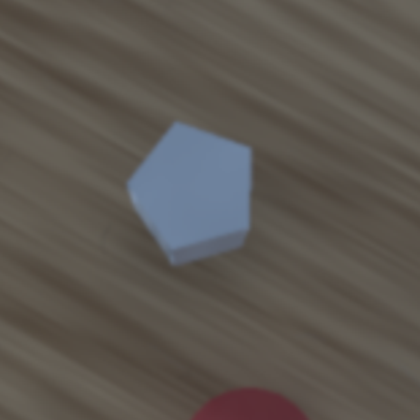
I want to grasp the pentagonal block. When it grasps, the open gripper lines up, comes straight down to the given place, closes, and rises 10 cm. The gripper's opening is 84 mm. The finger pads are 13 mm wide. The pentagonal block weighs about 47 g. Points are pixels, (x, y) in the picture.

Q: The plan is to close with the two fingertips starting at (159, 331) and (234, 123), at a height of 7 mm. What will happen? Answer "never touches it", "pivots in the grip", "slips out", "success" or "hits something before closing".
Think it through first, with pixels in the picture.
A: Way in: clear.
The fingers overlap it by 35 mm from their tips.
Width at the pads: 41 mm
Once gripped, the pads press on it head-on.
Weight: about 47 g
Center of mass: (194, 199), 4 mm horizontally from the middle of where it's gripped
The pads can hold that.
Answer: success
